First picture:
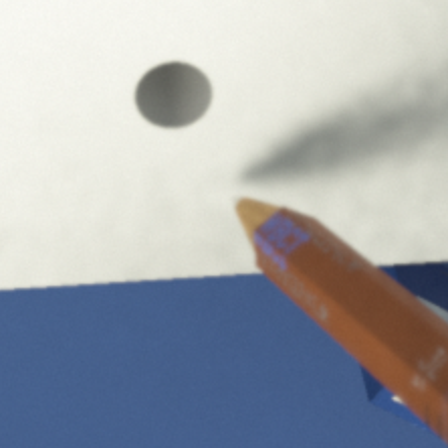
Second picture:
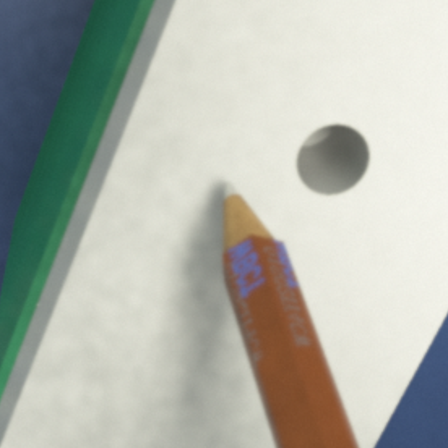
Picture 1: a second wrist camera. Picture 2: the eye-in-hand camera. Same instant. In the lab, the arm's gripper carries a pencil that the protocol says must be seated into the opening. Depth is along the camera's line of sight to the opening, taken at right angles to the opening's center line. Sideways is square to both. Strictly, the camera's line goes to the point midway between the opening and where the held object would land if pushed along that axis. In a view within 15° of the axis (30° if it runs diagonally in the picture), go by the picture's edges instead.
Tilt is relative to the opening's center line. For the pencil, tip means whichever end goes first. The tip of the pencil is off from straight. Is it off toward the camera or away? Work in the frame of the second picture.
toward
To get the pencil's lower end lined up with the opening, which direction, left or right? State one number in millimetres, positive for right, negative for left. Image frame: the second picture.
+12
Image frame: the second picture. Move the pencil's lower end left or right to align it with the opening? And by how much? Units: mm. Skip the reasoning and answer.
Right, 12 mm
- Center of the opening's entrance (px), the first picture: (173, 95)
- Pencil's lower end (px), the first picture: (232, 196)
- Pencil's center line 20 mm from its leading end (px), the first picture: (308, 261)
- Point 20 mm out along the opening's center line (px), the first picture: (189, 206)
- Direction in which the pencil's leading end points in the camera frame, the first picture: [-0.32, -0.27, 0.91]
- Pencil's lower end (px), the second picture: (227, 183)
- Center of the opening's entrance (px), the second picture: (332, 160)
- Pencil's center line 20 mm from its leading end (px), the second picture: (264, 294)
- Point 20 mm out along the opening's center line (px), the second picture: (360, 209)
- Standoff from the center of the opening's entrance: 3 mm
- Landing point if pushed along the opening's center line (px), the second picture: (224, 175)
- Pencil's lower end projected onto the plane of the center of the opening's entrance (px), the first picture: (229, 178)
